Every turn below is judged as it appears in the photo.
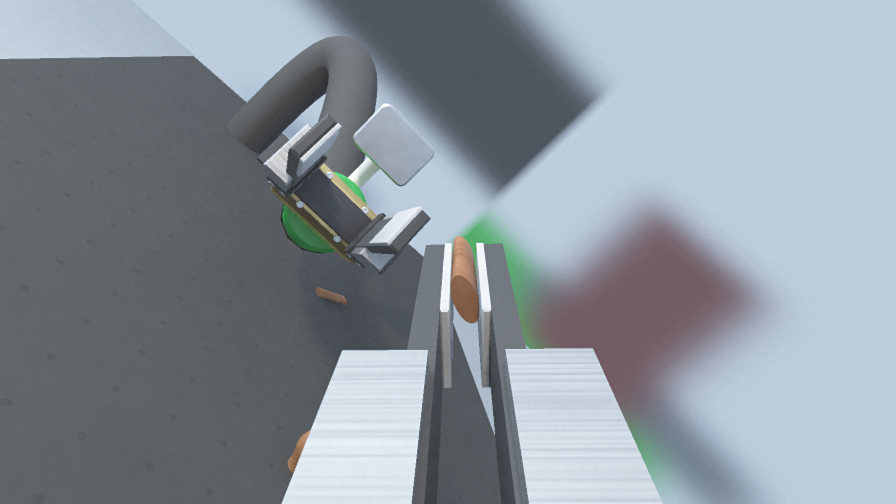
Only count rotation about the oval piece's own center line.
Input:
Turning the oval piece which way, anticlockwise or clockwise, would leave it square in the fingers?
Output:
Clockwise

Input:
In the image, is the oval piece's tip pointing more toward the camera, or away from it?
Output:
Away
